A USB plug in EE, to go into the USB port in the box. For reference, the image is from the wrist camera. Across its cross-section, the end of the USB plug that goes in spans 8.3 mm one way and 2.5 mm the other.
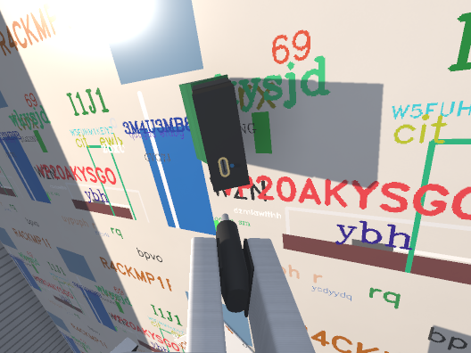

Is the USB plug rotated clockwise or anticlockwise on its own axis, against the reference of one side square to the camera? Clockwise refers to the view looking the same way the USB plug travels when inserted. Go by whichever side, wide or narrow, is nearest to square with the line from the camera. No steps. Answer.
clockwise
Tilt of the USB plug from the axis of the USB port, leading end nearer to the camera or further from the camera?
nearer
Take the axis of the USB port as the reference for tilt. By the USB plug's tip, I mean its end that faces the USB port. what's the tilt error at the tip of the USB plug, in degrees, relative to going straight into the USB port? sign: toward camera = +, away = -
+2°
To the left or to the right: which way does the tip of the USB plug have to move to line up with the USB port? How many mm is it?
right, 4.2 mm
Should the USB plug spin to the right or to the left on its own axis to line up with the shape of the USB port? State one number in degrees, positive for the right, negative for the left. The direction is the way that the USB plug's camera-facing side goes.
-14
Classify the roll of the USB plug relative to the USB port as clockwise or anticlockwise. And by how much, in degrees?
clockwise, 14°
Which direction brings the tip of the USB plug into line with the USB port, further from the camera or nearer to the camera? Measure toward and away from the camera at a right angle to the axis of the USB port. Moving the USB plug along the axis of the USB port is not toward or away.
nearer
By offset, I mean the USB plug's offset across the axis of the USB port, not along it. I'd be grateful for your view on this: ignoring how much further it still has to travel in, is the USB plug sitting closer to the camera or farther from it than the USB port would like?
farther
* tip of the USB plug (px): [224, 222]
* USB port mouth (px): [224, 167]
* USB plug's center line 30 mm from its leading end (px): [233, 279]
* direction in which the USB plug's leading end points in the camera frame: [-0.02, -0.51, 0.86]
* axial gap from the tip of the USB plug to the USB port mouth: 50.8 mm
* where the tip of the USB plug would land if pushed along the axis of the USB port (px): [217, 174]
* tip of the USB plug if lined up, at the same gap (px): [234, 212]
